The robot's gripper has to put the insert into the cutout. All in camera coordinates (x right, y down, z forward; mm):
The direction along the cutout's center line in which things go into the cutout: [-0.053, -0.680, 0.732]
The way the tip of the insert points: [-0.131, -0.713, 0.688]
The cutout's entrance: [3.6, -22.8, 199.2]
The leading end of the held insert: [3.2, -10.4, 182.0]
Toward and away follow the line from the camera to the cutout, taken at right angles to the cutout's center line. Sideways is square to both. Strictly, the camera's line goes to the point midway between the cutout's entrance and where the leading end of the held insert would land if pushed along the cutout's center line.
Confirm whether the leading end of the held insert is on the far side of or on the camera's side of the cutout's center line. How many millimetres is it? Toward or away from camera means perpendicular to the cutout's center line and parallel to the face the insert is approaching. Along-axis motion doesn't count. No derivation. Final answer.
Camera's side, 2.7 mm
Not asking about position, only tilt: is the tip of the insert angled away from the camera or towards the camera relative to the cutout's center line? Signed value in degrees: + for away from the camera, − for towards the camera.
-4
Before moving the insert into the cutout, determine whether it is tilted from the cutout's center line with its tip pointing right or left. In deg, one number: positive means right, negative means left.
-4
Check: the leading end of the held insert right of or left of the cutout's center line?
Left
